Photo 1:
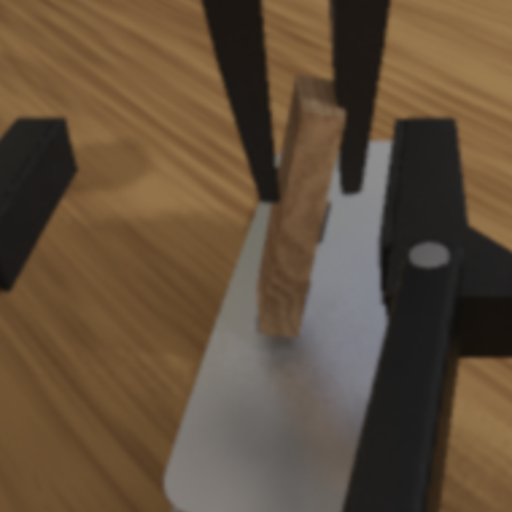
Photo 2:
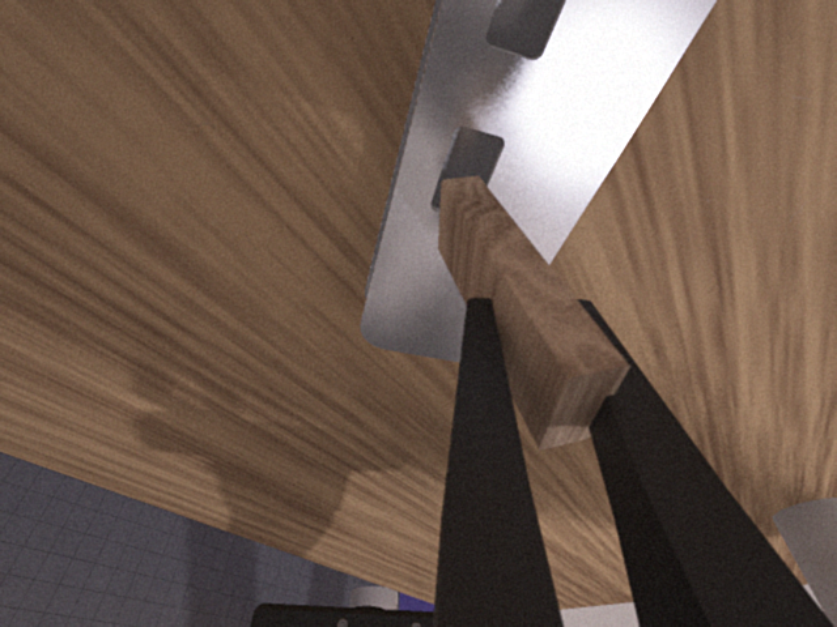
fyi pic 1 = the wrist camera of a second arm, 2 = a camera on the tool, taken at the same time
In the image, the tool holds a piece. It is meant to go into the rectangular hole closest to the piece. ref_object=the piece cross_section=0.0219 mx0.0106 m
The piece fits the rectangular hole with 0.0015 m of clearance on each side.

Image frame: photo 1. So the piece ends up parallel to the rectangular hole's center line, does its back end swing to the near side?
Yes
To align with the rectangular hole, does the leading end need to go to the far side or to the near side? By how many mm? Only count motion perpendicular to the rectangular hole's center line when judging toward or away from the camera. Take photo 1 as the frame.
8.8 mm to the far side
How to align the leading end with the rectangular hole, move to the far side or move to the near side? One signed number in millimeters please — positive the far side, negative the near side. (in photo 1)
8.8
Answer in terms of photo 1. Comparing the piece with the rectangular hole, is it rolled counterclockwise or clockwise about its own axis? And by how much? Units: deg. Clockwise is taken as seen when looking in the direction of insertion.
14° counterclockwise
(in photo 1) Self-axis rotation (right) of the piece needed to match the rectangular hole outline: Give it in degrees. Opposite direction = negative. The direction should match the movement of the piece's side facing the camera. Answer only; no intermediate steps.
-14
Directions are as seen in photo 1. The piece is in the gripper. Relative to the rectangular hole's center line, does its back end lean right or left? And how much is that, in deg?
15° right
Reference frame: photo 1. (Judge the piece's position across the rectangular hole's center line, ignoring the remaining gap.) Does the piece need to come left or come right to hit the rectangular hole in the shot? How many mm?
Right, 1.9 mm
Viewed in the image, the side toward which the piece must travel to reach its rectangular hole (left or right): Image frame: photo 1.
Right
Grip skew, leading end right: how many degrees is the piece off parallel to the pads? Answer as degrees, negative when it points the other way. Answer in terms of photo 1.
-15
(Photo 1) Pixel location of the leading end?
(276,311)
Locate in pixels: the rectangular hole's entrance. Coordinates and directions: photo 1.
(282,305)
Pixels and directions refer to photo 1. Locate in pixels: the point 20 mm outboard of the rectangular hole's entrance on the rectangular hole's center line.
(275,247)
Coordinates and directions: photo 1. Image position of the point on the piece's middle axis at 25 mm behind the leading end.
(291,234)
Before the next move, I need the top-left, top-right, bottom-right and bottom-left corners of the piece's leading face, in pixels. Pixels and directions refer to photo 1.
(256,286), (292,289), (299,337), (259,334)
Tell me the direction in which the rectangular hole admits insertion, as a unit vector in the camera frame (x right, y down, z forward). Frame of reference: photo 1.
[-0.02, 0.85, 0.53]
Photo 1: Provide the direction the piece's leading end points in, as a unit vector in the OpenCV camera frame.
[-0.26, 0.86, 0.44]
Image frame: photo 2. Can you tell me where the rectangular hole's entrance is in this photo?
(465,176)
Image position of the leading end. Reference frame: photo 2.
(457,215)
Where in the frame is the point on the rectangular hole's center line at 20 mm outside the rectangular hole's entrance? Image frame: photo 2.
(472,217)
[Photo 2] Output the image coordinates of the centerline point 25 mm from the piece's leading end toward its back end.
(491,269)
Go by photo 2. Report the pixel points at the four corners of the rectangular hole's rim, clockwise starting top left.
(456,124), (507,138), (473,220), (428,209)
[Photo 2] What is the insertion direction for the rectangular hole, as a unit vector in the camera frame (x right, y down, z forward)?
[0.00, -0.72, 0.70]
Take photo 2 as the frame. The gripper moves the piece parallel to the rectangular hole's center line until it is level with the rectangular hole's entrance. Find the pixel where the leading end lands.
(456,205)
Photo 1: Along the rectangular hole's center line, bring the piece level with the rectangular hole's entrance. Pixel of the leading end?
(278,325)
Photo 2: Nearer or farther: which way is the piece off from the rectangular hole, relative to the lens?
Farther
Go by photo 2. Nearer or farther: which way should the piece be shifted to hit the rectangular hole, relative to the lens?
Nearer
